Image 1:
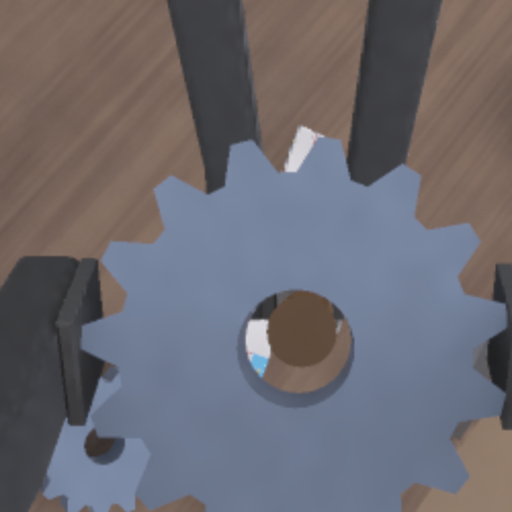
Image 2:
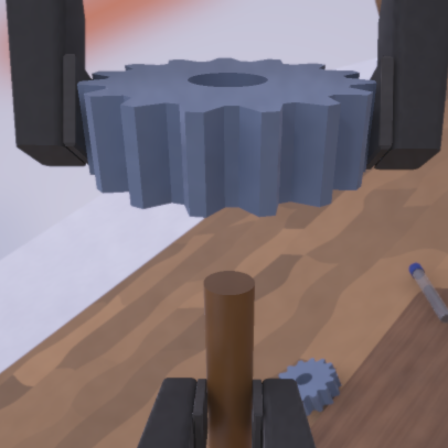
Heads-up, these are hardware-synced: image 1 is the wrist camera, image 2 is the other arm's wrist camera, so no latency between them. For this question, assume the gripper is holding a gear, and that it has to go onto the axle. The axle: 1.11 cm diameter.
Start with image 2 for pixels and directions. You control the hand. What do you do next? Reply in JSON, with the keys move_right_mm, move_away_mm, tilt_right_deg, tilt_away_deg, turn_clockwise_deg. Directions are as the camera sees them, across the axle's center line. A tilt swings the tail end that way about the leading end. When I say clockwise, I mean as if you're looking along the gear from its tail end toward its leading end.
{"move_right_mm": 0.0, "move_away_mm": 0.5, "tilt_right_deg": 0, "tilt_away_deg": 0, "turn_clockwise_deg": 0}
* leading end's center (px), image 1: [298, 339]
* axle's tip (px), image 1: [301, 331]
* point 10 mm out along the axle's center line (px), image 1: [300, 336]
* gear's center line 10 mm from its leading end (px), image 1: [296, 345]
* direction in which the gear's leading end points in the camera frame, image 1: [-0.01, 0.06, 1.00]
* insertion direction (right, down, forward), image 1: [-0.01, 0.06, 1.00]
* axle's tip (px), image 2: [229, 282]
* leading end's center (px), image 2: [228, 166]
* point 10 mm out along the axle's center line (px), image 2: [228, 239]
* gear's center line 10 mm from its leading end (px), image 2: [228, 111]
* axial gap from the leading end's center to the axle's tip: 25.1 mm
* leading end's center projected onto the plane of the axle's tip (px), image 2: [229, 283]
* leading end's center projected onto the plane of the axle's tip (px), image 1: [301, 329]
